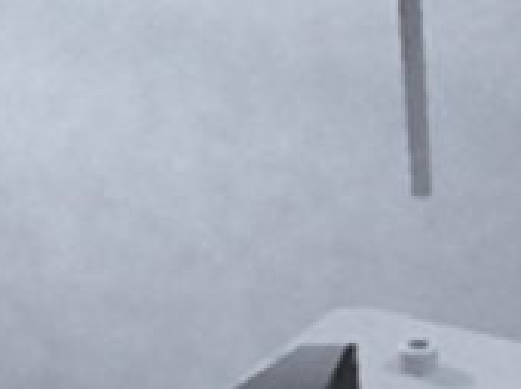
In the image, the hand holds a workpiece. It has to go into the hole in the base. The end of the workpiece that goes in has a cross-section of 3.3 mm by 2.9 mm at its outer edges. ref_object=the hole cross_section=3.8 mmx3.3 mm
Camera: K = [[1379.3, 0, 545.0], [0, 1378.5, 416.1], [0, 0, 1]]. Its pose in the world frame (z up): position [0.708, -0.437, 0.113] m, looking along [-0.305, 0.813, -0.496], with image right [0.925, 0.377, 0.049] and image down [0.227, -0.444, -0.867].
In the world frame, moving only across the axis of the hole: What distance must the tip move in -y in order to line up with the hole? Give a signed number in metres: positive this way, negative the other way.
0.002
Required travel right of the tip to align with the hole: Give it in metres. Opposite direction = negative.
0.000
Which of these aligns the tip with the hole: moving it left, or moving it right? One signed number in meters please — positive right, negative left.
0.000
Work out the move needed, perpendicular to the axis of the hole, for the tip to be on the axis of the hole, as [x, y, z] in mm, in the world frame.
[0.4, -1.8, 0.0]
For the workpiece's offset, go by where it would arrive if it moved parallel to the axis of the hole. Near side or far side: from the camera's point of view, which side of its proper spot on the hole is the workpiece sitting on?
Far side
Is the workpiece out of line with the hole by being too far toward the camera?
No
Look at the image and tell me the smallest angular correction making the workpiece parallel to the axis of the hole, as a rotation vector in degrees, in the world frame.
[-7, 0, 0]
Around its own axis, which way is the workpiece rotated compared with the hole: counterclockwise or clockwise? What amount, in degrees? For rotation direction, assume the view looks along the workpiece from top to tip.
Can't tell exactly from this view: somewhere between 60° clockwise and 5° counterclockwise. A closer look or another angle would help.
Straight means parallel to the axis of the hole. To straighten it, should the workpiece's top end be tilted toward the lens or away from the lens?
Away from the lens, 7 degrees.
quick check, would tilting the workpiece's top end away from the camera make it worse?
no
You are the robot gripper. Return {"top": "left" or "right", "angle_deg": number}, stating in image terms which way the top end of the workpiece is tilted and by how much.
{"top": "left", "angle_deg": 3}
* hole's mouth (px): x=418, y=344
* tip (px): x=421, y=193
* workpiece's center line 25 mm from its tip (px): x=412, y=34
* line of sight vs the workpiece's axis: 63°
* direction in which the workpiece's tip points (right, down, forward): [0.00, 0.80, 0.60]
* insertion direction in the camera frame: [-0.05, 0.87, 0.50]
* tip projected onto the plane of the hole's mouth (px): x=421, y=339
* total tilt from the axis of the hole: 7°
